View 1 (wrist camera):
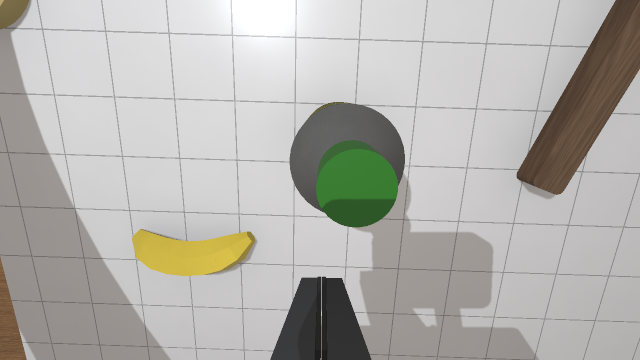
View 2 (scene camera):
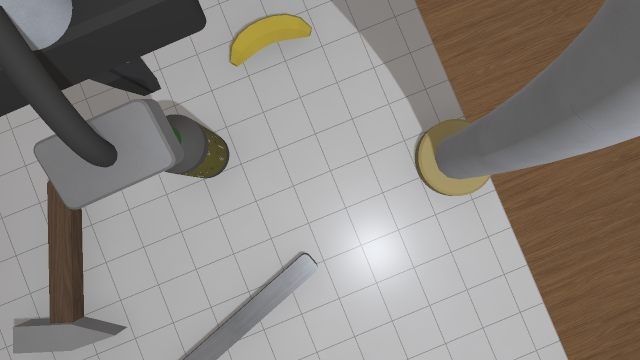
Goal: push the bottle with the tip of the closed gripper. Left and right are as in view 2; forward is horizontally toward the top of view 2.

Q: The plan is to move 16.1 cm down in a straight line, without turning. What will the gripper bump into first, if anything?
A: The bottle
